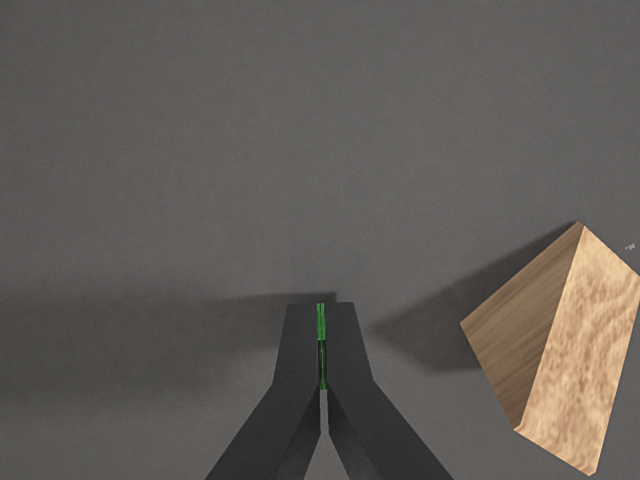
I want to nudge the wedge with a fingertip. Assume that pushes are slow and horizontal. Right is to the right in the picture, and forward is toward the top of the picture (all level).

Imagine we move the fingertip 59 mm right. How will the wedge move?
It slides, and turns counterclockwise by about 20° (seen from above).

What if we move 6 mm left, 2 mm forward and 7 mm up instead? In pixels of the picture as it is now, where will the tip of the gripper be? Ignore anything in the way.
[302, 337]

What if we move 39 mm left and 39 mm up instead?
[146, 449]

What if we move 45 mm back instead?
[321, 428]

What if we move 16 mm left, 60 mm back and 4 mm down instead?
[278, 445]

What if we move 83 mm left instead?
[45, 331]
